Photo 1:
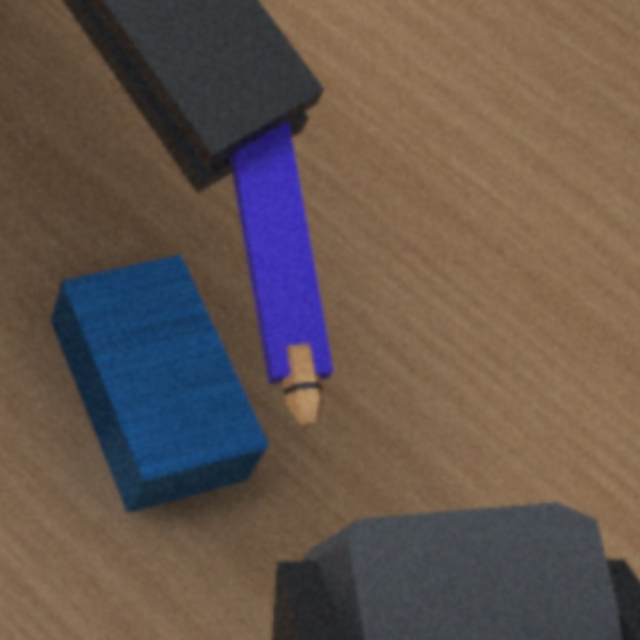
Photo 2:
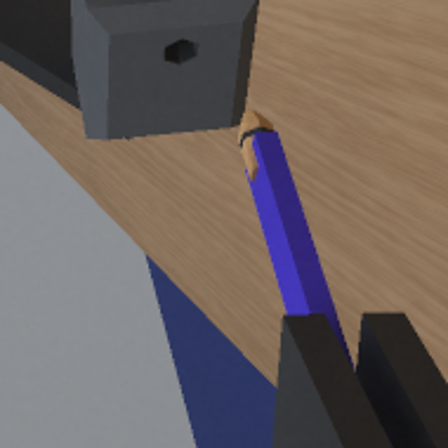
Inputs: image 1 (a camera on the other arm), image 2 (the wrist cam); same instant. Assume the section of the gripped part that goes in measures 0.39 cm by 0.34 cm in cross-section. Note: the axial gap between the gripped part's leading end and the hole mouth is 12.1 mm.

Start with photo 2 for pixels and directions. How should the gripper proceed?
Twist the gripped part 4° counterclockwise, as seen from its tail end. Shift the gripped part 0.55 cm left and 0.15 cm away from the camera. Then guide it straight in.
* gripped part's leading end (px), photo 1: (309, 424)
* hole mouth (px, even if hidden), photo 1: (372, 532)
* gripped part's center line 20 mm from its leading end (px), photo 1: (277, 242)
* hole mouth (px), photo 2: (181, 52)
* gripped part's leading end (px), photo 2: (249, 114)
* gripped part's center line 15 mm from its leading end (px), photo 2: (285, 229)
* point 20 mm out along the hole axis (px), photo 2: (215, 194)
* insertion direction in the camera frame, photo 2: [-0.06, -0.74, 0.67]
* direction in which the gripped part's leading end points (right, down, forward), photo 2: [-0.09, -0.73, 0.67]
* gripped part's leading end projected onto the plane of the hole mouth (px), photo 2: (227, 31)
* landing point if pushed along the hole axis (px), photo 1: (329, 544)
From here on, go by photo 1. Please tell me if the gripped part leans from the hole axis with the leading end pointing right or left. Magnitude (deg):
1° right
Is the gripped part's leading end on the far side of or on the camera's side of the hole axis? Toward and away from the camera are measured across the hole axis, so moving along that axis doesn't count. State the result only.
far side
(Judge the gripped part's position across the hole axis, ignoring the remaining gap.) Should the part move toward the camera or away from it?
toward
